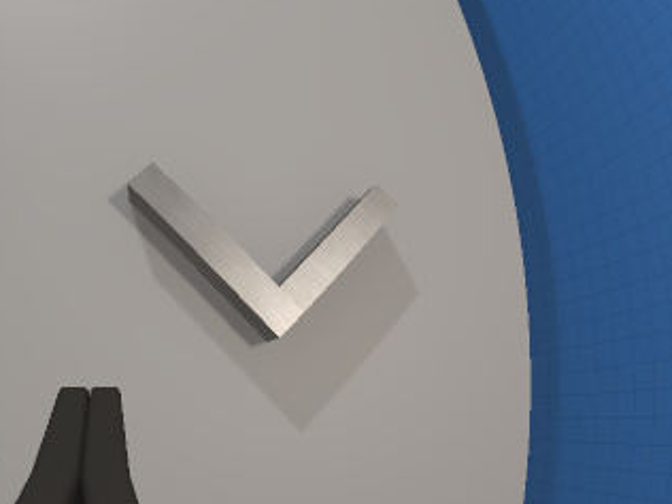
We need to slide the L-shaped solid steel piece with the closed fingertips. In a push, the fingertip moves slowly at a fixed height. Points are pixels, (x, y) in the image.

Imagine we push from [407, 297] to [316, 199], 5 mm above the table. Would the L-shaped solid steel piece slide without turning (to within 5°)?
No
